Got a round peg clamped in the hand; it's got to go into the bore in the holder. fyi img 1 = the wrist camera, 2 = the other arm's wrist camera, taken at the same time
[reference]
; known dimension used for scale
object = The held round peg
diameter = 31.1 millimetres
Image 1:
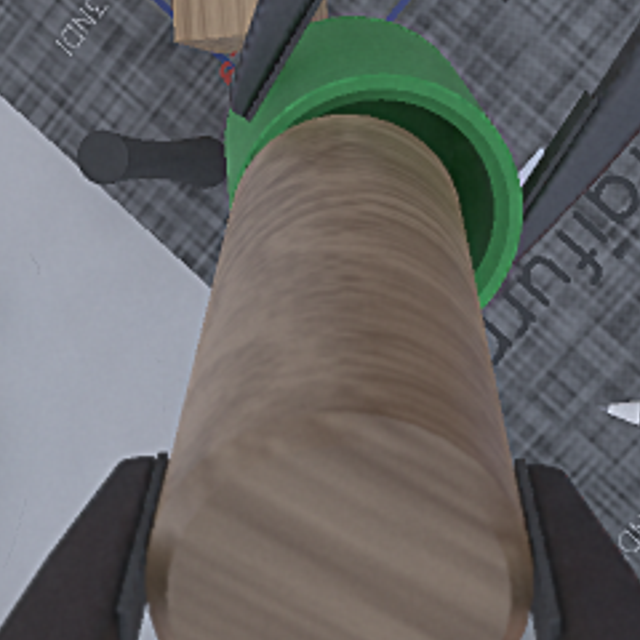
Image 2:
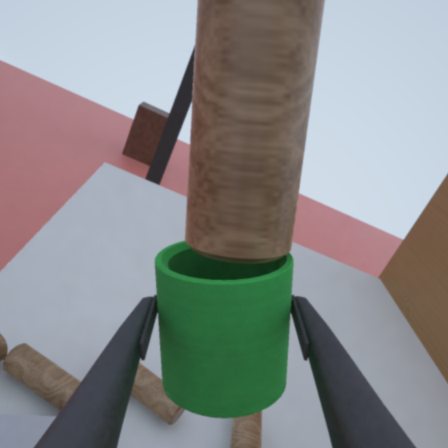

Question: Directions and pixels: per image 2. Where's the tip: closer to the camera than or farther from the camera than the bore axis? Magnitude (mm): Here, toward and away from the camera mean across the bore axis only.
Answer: 2.3 mm farther
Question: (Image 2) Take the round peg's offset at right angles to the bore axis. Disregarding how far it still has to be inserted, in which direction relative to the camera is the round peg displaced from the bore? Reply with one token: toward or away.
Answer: away
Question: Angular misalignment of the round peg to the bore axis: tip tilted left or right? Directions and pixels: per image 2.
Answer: left
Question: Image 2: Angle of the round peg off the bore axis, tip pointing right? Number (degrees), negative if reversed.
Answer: -5
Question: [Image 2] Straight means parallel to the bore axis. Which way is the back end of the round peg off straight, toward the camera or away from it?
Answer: Away from the camera, by 3°.
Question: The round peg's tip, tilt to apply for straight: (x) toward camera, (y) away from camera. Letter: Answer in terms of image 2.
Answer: y
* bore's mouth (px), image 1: [378, 221]
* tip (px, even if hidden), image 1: [345, 224]
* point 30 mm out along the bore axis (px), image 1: [405, 297]
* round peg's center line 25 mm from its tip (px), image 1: [344, 286]
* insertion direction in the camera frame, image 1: [-0.07, -0.42, 0.91]
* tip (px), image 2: [237, 249]
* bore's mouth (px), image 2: [223, 256]
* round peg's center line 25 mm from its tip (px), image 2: [245, 161]
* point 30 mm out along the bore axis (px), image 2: [223, 149]
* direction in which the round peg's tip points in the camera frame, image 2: [-0.07, 0.93, 0.35]
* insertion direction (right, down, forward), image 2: [0.01, 0.92, 0.40]
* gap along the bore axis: 1.4 mm
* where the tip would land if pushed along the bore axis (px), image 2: [237, 253]
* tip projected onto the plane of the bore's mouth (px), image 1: [344, 221]
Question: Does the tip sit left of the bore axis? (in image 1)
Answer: yes
